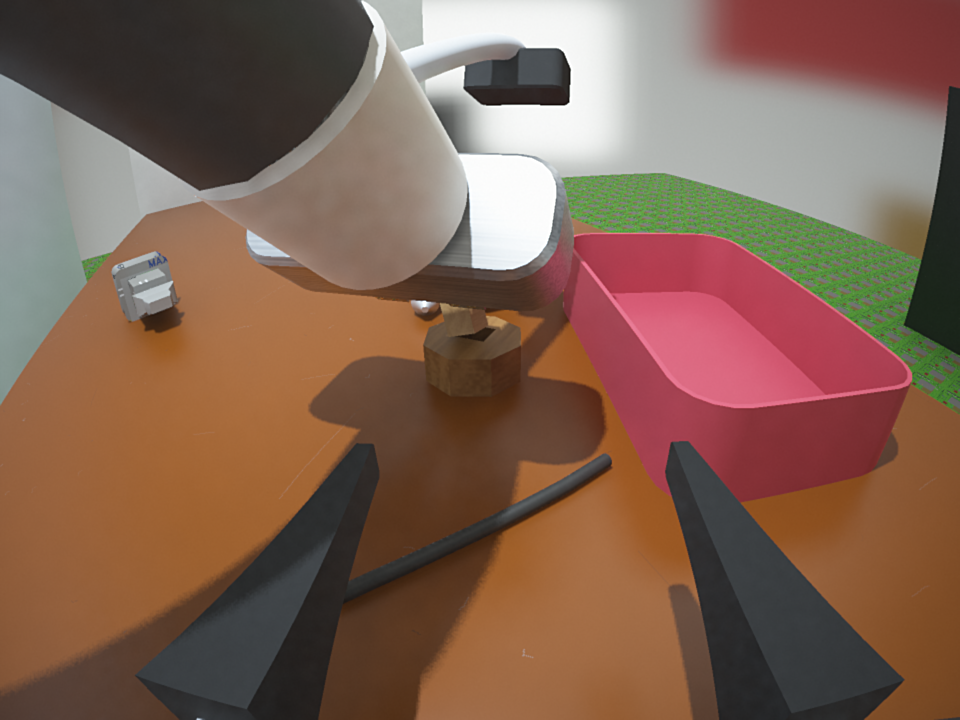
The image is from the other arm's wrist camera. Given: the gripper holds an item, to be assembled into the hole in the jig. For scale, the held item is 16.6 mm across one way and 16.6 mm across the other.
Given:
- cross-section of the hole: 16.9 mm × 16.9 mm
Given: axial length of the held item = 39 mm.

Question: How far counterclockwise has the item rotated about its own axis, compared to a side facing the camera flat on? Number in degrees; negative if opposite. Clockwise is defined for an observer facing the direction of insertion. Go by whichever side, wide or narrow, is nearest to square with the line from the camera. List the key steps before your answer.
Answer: Across its leading end, its midline runs from (455, 333) to (481, 329)
Square to the camera, that would run from (453, 334) to (483, 327)
So it's rolled about 31° clockwise
So: -31

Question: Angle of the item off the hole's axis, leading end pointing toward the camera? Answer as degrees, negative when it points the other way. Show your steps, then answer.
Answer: If it were straight, the item would be seen about 64° from end-on
It's seen about 80° from end-on
Its tail end leans 80 - 64 = 16° away from the camera, so its leading end points toward the camera
So: 16

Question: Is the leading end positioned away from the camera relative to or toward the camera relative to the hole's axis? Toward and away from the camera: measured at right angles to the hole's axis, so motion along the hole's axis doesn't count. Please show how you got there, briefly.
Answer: Leading end at (468, 331), hole at (476, 332)
Gap along the axis ≈ 3.9 mm
Pushed straight in, it lands at (468, 337)
Its miss has a component of 4.6 px toward the camera
Scale that way ≈ 0.81 px/mm
Offset = 4.6 / 0.81 = 5.7 mm
So: toward

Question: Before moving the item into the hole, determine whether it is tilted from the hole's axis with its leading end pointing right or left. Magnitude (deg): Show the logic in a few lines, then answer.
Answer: Leading end at (468, 331)
10 mm back along its center line: (464, 313)
If it were straight, that would be at (467, 314)
The difference has a component of 3.8 px left
At about 1.85 px/mm, that's 3.8 / 1.85 = 2.1 mm
Its tail end leans asin(2.1 / 10) = 12° that way, so its leading end points right
So: right, 12°

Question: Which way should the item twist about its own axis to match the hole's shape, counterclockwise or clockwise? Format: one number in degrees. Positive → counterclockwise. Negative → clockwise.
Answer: -1

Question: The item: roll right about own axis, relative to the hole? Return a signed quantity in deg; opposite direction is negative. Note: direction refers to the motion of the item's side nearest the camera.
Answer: 1

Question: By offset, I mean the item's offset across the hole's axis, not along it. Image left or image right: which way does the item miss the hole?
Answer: Image left

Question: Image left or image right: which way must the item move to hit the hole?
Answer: Image right

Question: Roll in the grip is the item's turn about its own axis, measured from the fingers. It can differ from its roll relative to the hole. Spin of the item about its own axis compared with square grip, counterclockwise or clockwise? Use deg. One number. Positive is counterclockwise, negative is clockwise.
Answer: -9
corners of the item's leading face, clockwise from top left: (448, 337), (462, 329), (488, 325), (474, 333)
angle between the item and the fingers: 63°
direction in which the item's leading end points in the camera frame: [0.23, 0.95, 0.22]
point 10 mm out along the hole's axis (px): (475, 316)
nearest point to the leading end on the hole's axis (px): (475, 326)
